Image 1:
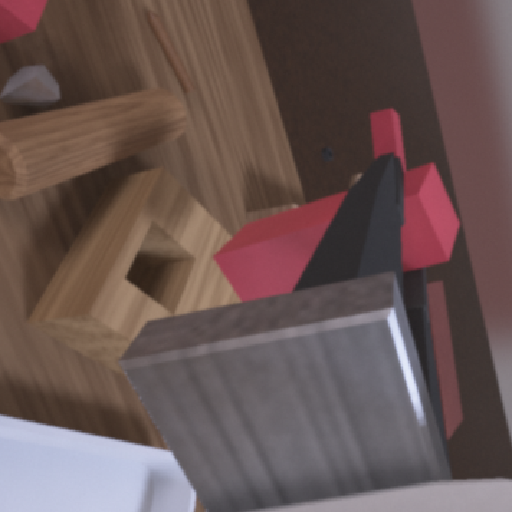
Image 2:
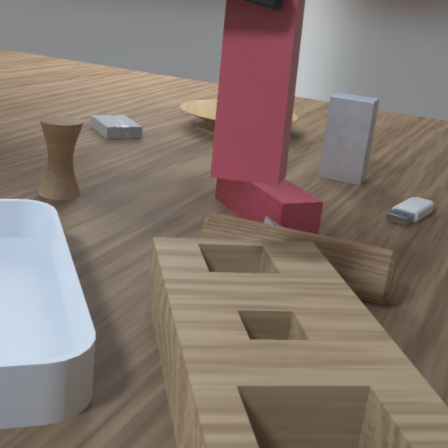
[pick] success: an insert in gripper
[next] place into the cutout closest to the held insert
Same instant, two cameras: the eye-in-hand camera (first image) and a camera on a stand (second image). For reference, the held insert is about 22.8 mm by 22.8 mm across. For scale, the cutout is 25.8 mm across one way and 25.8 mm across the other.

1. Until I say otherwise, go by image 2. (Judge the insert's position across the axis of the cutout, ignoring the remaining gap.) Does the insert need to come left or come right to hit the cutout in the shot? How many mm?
Left, 1 mm

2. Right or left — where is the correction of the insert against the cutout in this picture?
Left

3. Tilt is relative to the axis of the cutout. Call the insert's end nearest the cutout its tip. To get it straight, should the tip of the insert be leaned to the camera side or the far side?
Lean it 8° to the far side.

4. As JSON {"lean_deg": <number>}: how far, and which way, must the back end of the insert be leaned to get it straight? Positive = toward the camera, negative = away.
{"lean_deg": 8}

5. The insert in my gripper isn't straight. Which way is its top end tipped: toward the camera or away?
Away from the camera.

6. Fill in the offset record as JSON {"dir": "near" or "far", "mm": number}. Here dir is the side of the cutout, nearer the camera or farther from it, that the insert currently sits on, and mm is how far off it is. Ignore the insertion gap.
{"dir": "near", "mm": 6}

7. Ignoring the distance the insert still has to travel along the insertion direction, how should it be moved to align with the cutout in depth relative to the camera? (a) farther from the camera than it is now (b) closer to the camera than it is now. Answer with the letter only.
a
